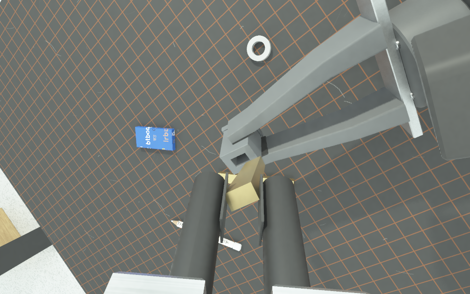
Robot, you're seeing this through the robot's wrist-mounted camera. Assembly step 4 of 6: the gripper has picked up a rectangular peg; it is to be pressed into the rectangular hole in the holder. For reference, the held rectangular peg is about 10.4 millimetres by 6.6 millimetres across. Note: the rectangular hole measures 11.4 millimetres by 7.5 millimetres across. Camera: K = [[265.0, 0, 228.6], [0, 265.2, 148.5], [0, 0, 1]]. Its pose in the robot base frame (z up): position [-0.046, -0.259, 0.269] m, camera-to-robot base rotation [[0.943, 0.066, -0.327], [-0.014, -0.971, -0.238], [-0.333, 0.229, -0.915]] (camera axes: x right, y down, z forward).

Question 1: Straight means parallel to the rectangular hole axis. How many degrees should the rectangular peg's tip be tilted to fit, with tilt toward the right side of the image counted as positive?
-5°

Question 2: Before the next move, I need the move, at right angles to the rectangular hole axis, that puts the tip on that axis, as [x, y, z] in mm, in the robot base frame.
[-10.1, -4.2, 0.7]

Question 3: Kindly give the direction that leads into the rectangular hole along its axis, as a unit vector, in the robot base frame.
[-0.23, 0.39, -0.89]

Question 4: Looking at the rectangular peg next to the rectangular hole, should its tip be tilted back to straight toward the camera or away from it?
Its tip should be tilted back toward the camera.

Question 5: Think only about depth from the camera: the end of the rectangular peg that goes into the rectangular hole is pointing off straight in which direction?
Away from the camera

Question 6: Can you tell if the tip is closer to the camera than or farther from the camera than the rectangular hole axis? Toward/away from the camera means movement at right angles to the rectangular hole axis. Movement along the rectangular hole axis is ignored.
closer

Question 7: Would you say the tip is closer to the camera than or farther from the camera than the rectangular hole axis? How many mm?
closer, 4.9 mm

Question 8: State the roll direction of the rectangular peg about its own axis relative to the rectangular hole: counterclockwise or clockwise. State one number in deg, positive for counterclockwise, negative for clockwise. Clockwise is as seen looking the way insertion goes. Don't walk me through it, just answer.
-3

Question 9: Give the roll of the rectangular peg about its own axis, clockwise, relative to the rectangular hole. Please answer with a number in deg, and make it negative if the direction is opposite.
+3

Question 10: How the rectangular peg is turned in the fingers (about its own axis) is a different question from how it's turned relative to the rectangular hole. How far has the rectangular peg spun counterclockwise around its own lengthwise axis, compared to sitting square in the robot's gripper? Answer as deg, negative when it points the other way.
+29

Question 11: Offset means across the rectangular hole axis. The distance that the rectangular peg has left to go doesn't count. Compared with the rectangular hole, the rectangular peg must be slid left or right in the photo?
Left

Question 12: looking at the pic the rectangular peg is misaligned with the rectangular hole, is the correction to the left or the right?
to the left
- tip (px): [255, 163]
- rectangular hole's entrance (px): [240, 160]
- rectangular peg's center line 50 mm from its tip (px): [248, 179]
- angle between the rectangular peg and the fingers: 32°
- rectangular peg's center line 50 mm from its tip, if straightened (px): [255, 230]
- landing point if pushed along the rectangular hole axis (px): [255, 155]
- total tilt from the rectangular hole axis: 32°
